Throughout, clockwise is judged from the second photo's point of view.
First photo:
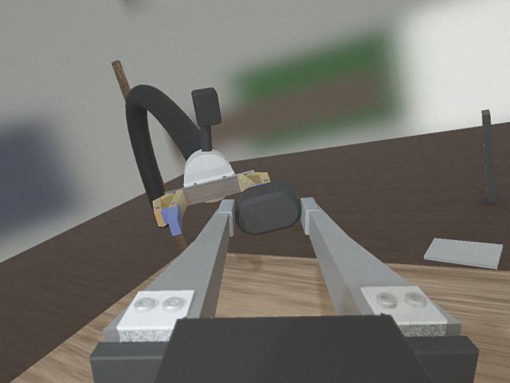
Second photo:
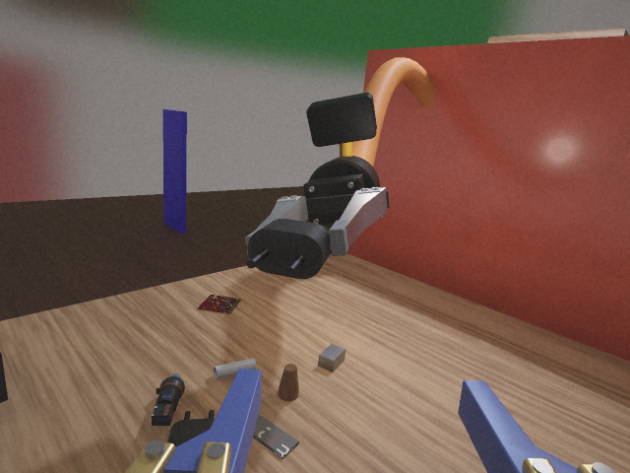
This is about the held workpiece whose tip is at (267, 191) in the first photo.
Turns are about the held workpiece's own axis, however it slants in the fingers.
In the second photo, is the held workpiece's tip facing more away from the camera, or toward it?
toward
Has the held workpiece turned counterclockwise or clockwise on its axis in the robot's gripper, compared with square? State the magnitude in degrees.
clockwise, 14°
